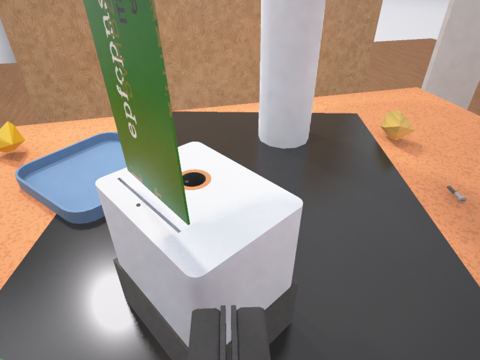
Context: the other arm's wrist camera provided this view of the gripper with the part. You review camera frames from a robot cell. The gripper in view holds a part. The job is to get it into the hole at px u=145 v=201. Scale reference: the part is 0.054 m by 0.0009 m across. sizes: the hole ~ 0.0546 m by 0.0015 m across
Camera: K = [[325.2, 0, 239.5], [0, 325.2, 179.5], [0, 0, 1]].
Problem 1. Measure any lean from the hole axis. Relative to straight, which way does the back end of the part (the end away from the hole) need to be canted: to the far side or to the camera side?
Camera side
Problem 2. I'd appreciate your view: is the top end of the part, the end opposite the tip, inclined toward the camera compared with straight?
No
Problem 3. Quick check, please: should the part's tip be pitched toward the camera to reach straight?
No
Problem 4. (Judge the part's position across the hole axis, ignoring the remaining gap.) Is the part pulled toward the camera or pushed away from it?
pulled
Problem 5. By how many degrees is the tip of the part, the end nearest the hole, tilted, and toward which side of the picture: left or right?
1.8° to the right
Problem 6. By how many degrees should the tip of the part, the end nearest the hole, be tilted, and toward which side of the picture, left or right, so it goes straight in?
1.8° to the left
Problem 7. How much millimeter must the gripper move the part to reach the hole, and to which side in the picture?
4.4 mm to the left
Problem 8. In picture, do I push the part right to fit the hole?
No
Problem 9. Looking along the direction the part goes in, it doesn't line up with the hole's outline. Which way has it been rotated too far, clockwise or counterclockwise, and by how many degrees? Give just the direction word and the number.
clockwise 4.1
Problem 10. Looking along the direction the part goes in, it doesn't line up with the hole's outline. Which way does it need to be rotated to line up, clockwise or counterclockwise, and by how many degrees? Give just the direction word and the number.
counterclockwise 4.1
